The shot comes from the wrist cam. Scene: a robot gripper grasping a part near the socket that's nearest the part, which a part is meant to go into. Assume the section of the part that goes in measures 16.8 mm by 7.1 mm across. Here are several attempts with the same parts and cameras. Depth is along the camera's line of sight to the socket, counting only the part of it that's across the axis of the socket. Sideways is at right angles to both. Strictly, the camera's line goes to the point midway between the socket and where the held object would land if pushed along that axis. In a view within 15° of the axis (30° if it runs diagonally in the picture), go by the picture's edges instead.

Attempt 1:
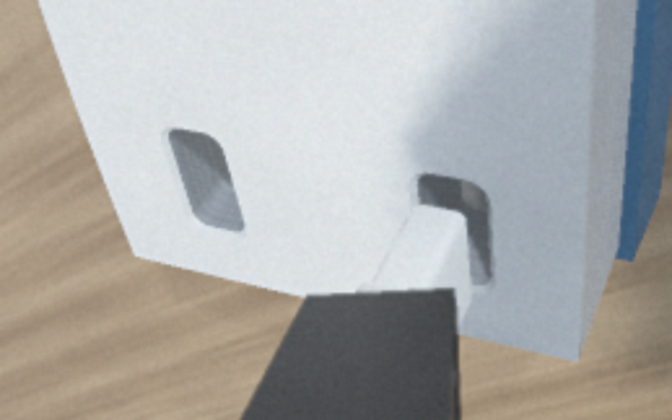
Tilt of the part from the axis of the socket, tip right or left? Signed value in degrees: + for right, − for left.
0
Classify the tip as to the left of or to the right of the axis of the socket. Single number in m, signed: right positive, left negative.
0.0000
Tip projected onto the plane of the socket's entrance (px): [453, 236]

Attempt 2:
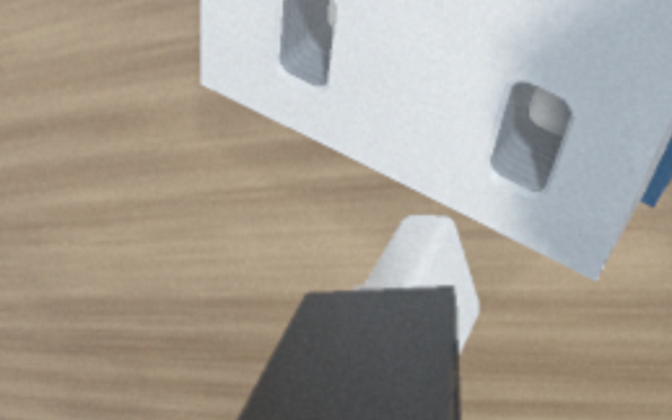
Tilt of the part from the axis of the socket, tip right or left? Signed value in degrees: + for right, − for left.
-5
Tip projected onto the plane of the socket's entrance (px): [522, 155]

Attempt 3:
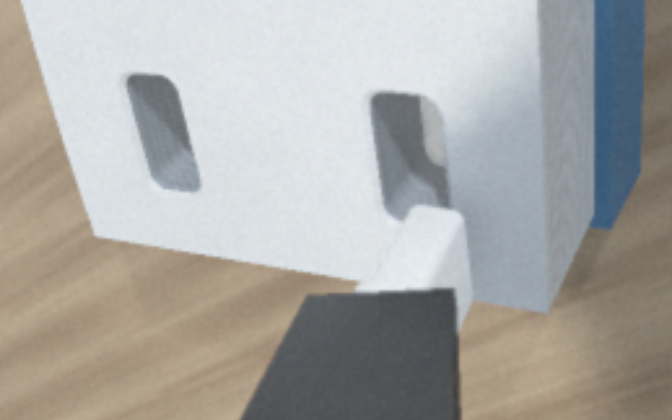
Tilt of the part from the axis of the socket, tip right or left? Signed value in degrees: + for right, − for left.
-4
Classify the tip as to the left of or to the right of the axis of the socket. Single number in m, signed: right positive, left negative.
+0.0102
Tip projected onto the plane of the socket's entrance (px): [447, 247]

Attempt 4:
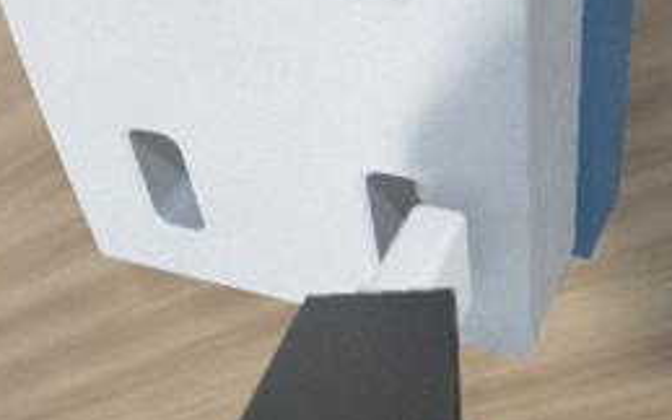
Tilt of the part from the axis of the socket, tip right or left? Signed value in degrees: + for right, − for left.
0
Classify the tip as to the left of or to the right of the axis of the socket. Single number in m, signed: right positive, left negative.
+0.0061
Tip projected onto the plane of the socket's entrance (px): [450, 240]

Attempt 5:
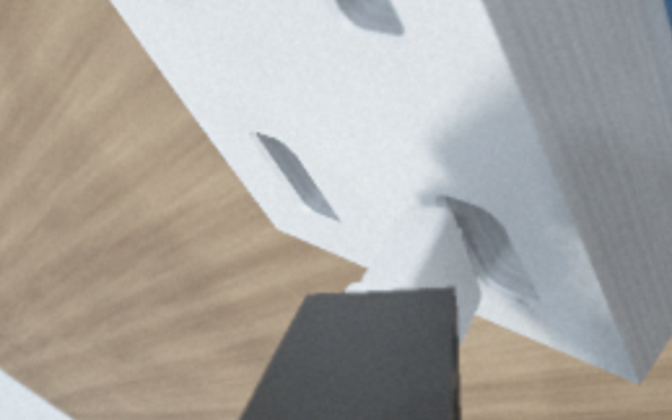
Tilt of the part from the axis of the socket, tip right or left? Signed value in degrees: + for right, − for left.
-9
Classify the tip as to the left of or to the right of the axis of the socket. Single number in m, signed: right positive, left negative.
-0.0047
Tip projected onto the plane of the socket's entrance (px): [455, 239]

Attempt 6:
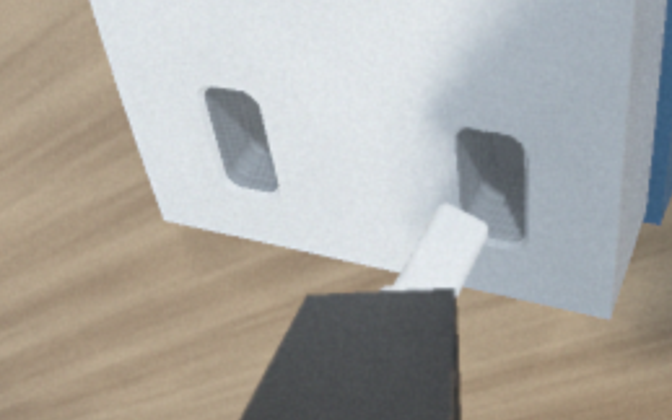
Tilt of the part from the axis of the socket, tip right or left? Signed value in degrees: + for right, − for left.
+1
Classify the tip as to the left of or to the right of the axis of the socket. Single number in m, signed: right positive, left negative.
-0.0014
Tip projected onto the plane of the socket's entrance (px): [474, 197]

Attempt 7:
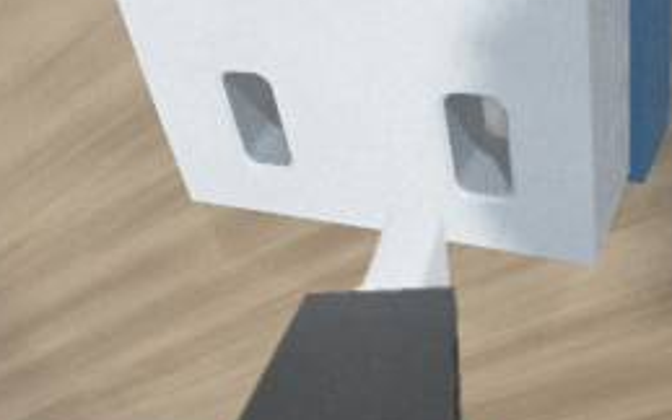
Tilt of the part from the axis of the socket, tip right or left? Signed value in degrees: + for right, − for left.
-7
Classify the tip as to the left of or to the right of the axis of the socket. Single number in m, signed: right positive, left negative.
+0.0002
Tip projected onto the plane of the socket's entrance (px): [483, 142]

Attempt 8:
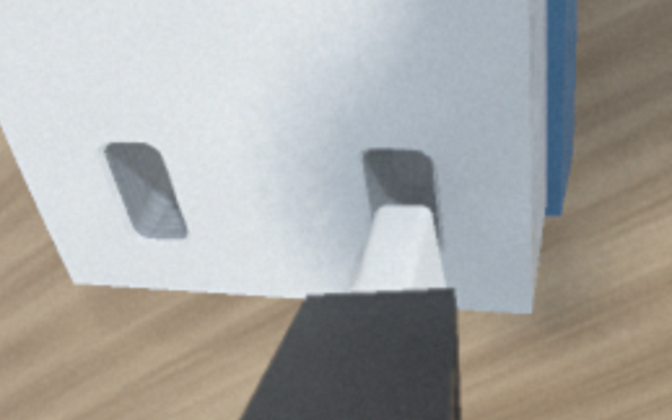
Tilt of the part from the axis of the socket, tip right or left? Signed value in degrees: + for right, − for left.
0
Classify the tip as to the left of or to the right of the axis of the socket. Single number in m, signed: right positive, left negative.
+0.0030
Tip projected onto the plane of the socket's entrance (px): [424, 209]
